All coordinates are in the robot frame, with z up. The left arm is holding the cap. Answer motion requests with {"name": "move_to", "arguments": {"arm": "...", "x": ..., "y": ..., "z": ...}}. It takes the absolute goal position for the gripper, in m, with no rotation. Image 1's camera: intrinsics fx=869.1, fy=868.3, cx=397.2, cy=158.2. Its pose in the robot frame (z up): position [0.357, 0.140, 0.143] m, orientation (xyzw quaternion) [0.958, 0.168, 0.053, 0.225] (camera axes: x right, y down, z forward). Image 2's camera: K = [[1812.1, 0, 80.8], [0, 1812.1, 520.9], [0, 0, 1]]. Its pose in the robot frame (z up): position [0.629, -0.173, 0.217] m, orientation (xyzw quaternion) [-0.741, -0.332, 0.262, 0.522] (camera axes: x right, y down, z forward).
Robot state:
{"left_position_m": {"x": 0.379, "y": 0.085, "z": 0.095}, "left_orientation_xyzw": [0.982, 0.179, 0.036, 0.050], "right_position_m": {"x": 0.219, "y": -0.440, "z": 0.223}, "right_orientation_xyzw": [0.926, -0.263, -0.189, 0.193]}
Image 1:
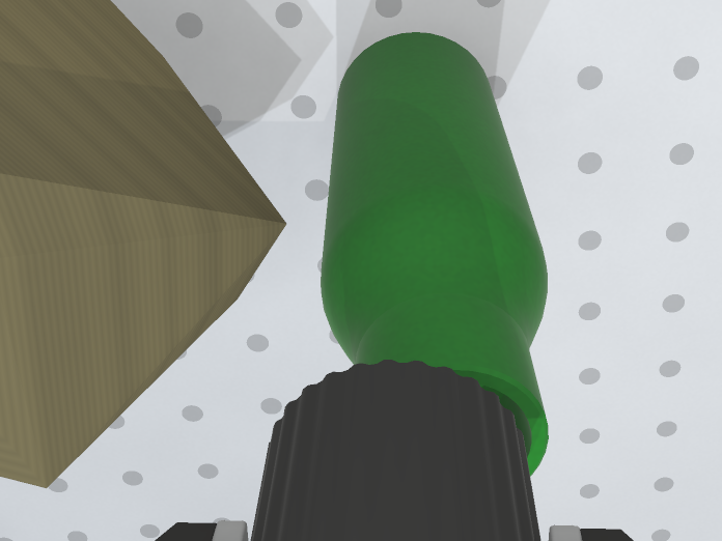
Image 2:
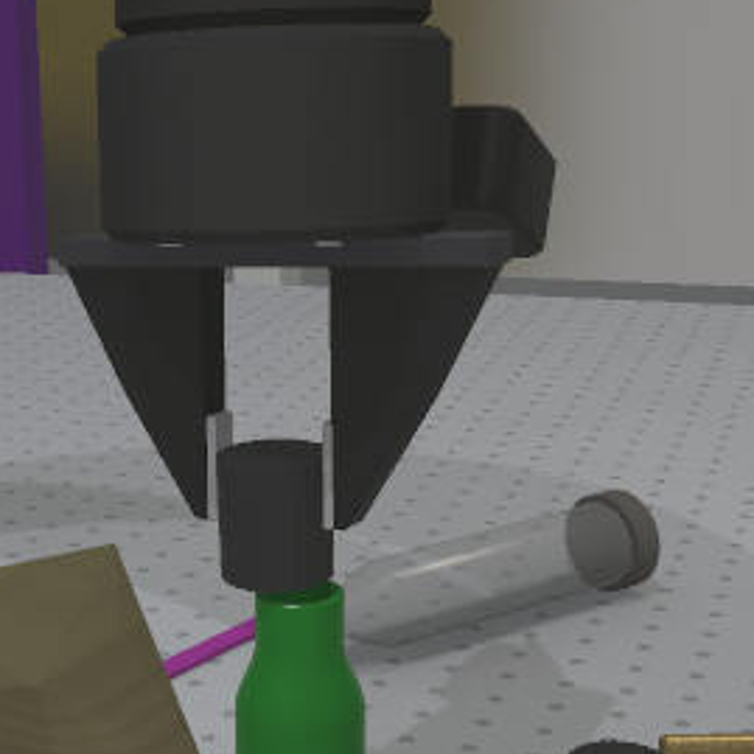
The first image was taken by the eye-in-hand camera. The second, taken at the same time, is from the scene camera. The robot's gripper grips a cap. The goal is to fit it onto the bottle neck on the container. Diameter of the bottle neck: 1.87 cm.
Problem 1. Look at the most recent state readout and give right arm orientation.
[0.926, -0.263, -0.189, 0.193]
